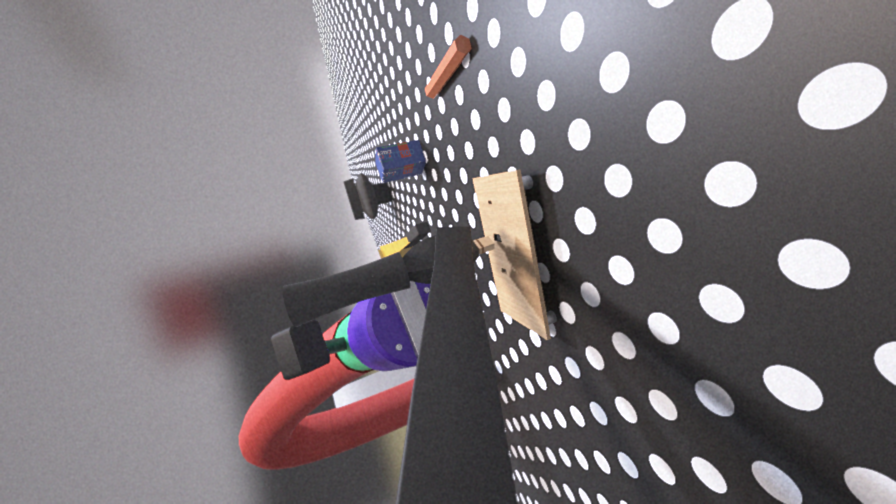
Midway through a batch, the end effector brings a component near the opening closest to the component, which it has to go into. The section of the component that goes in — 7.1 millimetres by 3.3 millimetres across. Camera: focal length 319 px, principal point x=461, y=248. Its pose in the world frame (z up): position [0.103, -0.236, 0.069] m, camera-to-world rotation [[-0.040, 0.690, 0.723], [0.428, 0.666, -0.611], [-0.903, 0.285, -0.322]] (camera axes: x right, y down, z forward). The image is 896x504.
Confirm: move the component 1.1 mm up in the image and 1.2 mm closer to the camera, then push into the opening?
Not yet. Roll the component 32.2° counterclockwise, as seen from its rear end. Then make that move, and slide it straight in.
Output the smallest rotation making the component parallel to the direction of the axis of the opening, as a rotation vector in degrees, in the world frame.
[0, 0, 0]
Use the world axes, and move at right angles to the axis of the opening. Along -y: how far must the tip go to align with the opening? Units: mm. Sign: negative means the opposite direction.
+0.1
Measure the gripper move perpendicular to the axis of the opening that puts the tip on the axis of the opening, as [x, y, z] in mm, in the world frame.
[-1.6, -0.1, 0.0]
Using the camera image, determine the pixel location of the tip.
x=491, y=242
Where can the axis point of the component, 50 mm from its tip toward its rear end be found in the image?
x=380, y=277
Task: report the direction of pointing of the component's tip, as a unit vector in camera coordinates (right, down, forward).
[0.90, -0.29, 0.32]
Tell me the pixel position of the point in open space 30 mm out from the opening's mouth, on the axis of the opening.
x=434, y=257
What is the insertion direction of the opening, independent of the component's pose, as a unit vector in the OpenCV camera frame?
[0.90, -0.29, 0.32]
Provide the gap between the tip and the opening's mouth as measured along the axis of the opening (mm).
3.0 mm
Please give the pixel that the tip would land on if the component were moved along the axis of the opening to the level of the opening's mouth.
x=496, y=240
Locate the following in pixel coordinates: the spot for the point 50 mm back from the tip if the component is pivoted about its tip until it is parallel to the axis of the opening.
x=380, y=277
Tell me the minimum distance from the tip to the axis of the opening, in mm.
1.6 mm
